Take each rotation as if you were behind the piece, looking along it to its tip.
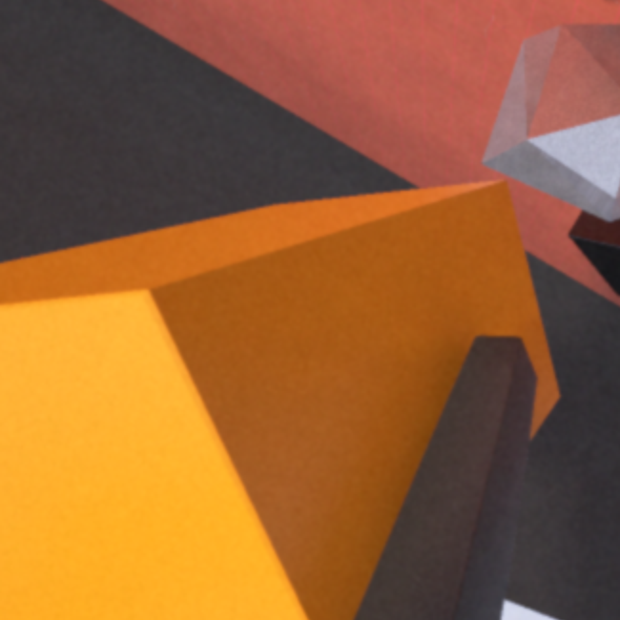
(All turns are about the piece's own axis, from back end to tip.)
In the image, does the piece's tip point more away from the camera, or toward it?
away

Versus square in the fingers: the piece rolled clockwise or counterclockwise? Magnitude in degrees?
counterclockwise, 7 deg

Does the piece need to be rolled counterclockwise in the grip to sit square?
no
